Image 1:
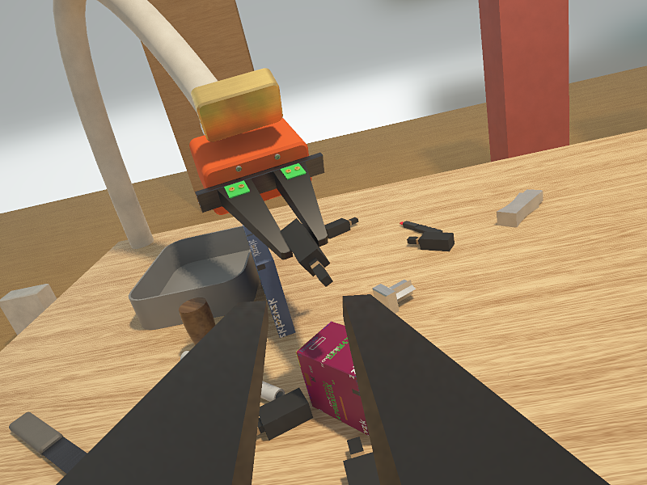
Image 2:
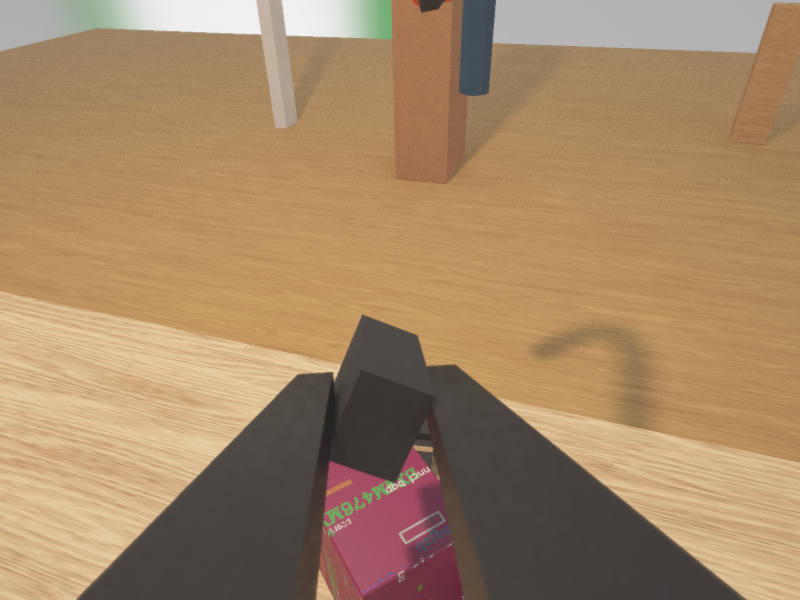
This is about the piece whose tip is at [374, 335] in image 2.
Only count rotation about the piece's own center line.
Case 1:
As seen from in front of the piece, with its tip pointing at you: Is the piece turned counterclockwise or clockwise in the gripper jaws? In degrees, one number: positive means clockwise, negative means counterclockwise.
-25
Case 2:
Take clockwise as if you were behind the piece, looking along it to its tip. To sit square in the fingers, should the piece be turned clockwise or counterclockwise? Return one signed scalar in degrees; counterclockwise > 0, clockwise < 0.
25
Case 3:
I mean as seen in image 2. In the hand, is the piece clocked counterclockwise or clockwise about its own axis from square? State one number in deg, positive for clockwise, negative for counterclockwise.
25
